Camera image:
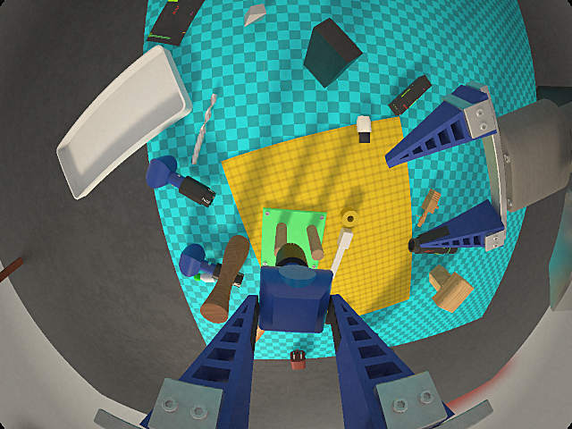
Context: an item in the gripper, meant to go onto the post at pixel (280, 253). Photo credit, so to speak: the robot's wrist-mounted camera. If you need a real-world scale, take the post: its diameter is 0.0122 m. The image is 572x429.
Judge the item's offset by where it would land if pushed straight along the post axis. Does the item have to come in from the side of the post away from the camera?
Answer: No
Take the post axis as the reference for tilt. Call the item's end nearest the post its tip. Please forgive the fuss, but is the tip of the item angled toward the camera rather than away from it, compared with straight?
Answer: No
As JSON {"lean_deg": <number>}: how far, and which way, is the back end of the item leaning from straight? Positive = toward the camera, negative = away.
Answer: {"lean_deg": 13}
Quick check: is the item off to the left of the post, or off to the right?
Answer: It's off to the right.
